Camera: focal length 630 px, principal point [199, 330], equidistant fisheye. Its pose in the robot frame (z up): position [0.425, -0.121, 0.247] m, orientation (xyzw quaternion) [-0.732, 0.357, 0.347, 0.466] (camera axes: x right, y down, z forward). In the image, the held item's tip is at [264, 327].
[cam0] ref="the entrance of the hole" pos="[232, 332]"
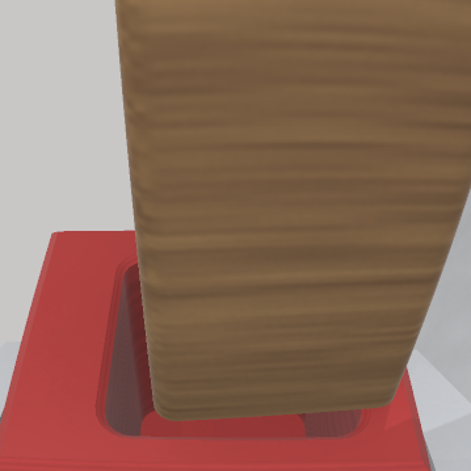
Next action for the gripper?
Swing the held item's back end 2.2° further from the camera, pivoting on its leading end. Twist it 4.2° clockwise, as seen from its back end. Shift the held item 4.0 mm to the left. Then slide it straight in.

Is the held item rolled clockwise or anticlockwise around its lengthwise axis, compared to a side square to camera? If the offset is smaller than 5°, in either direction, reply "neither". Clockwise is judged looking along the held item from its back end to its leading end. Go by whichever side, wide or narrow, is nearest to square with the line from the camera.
anticlockwise

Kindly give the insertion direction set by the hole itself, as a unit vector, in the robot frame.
[-0.70, 0.47, -0.54]

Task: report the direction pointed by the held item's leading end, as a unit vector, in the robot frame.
[-0.68, 0.50, -0.54]

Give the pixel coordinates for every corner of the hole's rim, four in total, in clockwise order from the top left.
[125, 255], [333, 257], [367, 431], [100, 430]

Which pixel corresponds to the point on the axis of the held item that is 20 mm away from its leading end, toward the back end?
[276, 201]

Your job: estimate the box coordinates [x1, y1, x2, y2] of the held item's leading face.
[160, 254, 385, 418]

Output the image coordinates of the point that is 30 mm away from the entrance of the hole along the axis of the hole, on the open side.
[242, 123]

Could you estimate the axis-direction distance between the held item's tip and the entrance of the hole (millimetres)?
1.1

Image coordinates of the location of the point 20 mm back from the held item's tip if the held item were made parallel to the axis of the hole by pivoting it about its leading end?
[276, 197]

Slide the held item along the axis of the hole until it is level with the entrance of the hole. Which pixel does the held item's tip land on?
[263, 333]
